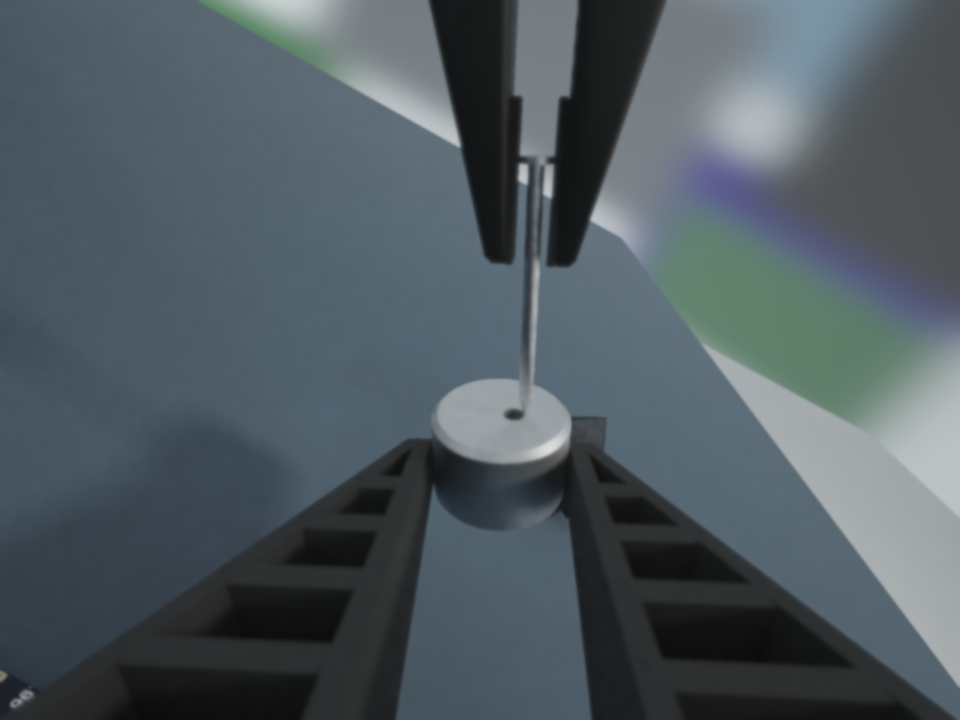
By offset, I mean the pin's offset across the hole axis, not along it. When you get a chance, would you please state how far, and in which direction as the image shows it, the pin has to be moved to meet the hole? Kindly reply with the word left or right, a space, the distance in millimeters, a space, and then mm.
left 2.0 mm
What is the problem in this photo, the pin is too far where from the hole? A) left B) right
B
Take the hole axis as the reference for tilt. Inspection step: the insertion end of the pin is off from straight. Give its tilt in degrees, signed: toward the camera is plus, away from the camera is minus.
4°
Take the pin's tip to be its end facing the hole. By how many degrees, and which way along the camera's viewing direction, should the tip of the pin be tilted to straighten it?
4° away from the camera
